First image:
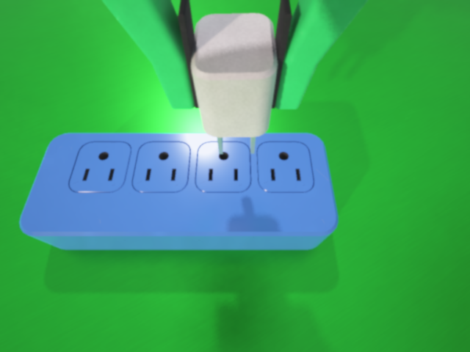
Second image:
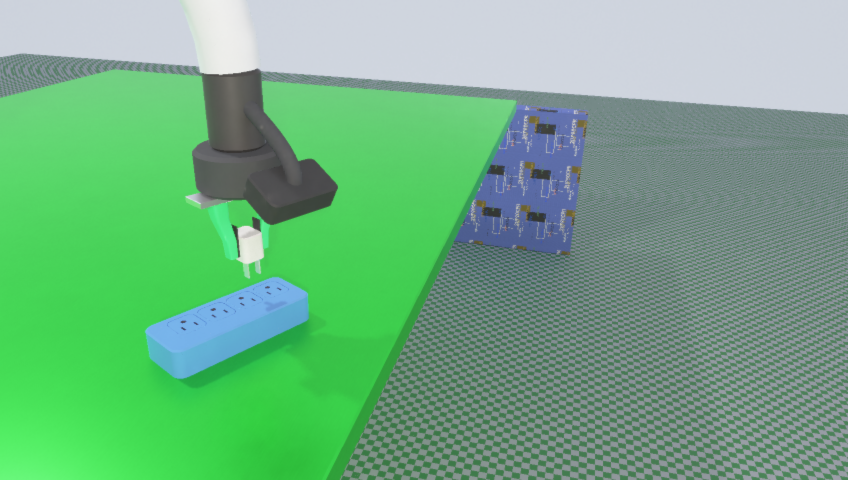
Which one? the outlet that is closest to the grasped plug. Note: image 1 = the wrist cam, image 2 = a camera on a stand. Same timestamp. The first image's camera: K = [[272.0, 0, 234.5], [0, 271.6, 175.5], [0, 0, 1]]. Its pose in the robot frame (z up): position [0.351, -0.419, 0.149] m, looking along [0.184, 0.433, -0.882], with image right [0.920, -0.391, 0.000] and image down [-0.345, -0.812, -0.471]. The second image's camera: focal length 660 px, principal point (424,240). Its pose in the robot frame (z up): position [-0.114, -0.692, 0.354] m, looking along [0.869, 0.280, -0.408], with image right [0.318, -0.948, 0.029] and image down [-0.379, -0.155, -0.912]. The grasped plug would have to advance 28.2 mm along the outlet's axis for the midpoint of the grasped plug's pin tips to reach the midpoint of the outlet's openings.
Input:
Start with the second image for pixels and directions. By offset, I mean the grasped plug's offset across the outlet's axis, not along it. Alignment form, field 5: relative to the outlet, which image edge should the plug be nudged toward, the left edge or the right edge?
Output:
Left edge
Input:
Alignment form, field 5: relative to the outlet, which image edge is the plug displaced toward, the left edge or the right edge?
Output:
Right edge
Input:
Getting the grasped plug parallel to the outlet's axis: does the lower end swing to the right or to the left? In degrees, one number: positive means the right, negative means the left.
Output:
-1
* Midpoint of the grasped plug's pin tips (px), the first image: (236,137)
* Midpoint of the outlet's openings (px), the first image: (223,165)
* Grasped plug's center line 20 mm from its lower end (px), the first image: (235,103)
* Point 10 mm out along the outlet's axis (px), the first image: (222,155)
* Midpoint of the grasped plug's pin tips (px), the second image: (249,273)
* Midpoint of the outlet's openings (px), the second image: (244,300)
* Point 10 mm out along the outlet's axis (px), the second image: (243,291)
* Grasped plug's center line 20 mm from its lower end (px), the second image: (247,255)
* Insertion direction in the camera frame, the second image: [-0.03, 0.91, 0.41]
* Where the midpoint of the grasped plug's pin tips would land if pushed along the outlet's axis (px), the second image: (252,298)
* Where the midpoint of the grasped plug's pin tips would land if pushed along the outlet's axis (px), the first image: (236,170)
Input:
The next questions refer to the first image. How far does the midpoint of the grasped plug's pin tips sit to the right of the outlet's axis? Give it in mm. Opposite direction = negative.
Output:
6
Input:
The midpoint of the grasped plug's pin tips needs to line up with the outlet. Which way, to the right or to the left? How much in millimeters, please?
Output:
6 mm left
